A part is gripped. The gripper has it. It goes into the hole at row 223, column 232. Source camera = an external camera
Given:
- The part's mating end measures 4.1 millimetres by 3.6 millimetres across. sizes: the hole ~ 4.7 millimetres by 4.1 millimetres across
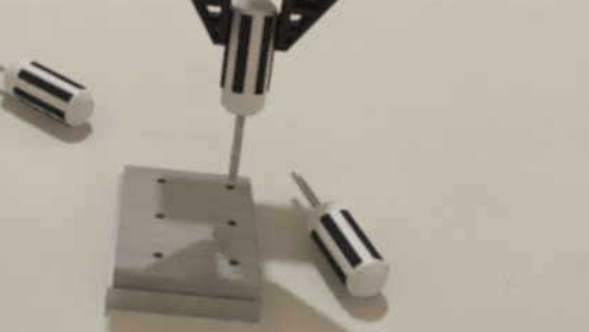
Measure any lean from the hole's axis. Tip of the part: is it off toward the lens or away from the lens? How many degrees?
Toward the lens, 11°
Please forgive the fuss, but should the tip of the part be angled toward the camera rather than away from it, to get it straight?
No
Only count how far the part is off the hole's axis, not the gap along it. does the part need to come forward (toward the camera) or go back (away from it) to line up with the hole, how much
forward, 10.8 mm
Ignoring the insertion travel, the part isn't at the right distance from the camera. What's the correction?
Bring it closer to the camera.
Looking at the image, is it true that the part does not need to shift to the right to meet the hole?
No
